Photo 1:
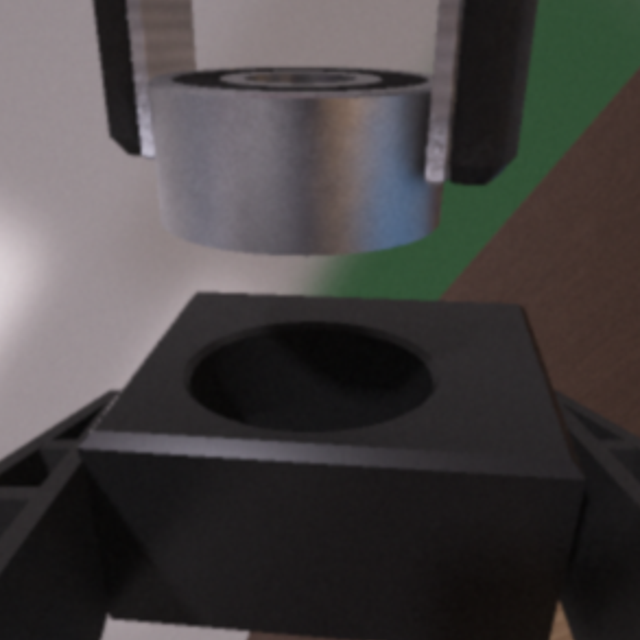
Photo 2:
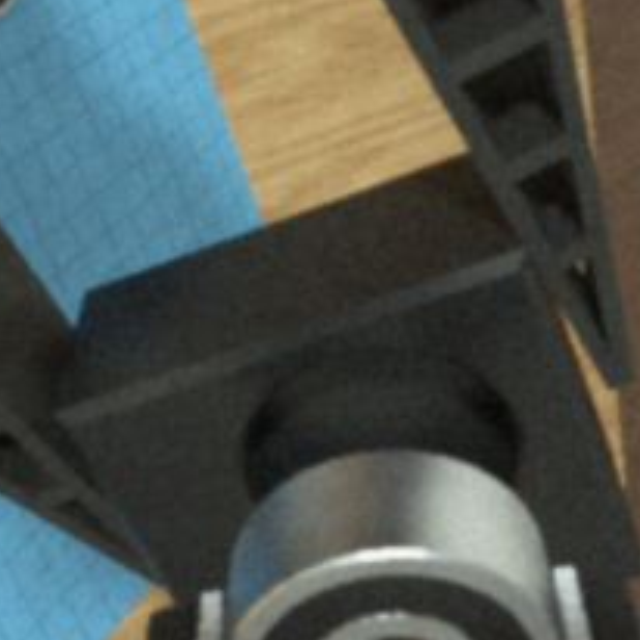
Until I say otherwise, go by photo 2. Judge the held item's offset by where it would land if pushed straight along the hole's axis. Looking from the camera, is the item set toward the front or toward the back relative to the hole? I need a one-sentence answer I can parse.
It is set toward the front.

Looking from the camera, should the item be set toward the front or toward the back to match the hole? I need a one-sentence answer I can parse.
It should be set toward the back.
